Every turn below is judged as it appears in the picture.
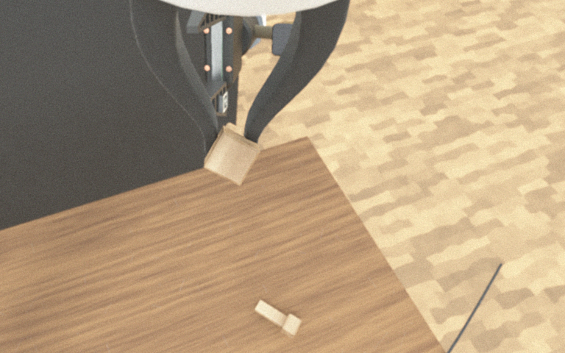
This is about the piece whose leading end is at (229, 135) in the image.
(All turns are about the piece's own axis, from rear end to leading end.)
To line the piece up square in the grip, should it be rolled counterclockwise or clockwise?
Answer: counterclockwise
